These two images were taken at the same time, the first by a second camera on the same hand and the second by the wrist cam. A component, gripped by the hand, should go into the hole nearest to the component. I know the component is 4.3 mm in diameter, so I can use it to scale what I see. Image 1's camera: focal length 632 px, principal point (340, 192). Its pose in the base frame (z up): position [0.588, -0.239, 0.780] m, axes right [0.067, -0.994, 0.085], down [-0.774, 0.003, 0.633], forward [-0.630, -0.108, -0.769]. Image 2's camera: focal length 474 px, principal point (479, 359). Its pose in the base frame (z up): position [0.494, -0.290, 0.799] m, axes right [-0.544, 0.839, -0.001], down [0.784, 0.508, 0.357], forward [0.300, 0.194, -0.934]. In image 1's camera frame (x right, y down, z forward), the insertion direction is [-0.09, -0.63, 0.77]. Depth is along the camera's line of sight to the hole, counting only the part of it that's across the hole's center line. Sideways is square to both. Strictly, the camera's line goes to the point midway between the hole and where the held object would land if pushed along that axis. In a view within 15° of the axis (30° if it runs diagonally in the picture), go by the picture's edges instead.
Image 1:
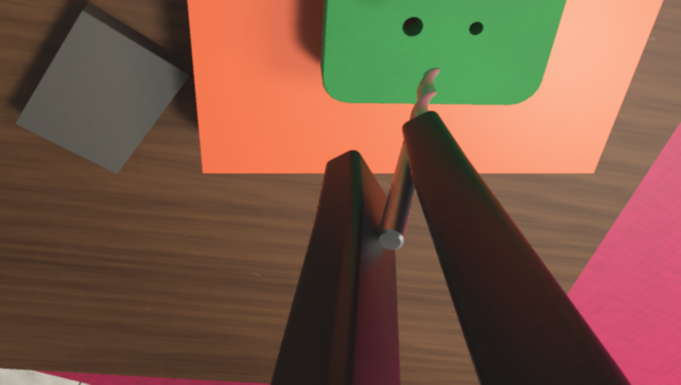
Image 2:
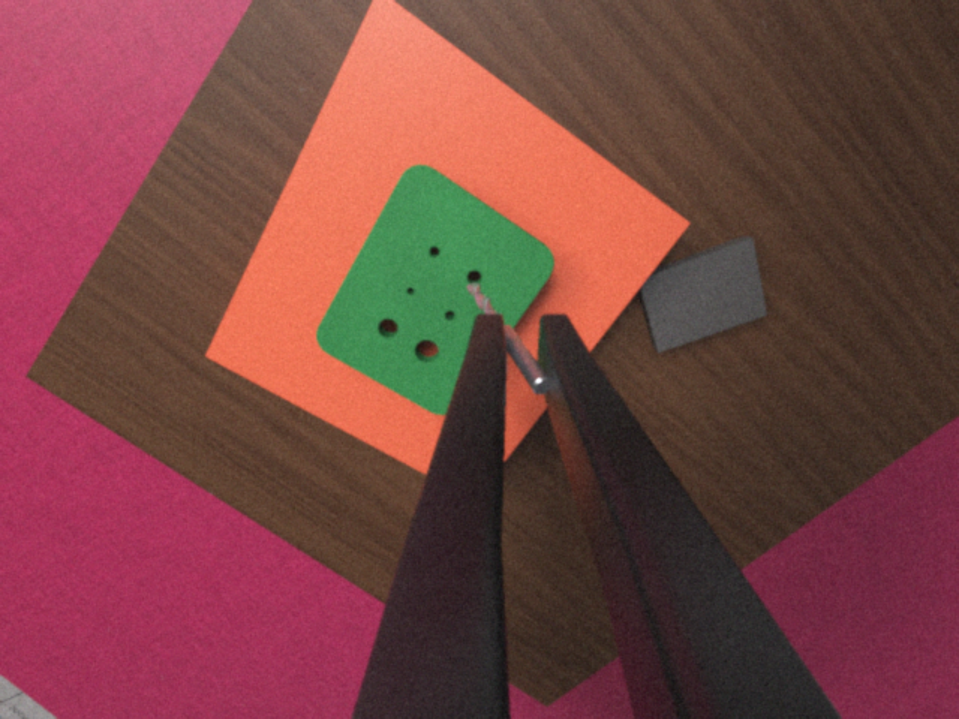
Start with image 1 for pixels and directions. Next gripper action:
Swing the component's back end 16 degrees right and 8 degrees away from the camera, pivoting on its leading end. Shift the component 1.5 mm towards the camera. Then slide it straight in.
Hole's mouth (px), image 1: (412, 26)
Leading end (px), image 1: (431, 72)
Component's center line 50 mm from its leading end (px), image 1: (397, 211)
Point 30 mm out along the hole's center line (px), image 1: (437, 87)
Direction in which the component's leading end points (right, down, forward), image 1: [0.22, -0.61, 0.76]
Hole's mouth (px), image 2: (474, 277)
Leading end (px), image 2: (473, 286)
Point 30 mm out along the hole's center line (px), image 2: (473, 297)
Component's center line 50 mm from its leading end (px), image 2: (530, 369)
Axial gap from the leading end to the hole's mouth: 21.2 mm
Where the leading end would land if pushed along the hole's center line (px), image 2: (474, 273)
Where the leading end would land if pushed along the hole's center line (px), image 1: (415, 31)
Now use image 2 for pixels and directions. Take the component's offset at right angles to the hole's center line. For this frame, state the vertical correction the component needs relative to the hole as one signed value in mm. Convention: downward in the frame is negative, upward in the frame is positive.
-1.5 mm
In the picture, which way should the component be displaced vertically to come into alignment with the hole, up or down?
Down
